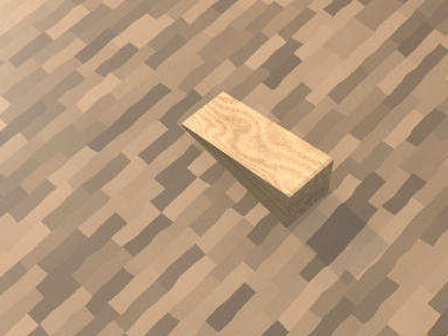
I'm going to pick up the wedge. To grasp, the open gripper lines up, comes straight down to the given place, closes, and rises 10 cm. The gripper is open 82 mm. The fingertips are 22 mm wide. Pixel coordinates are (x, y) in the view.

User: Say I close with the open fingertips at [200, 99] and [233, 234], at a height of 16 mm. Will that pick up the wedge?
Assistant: No
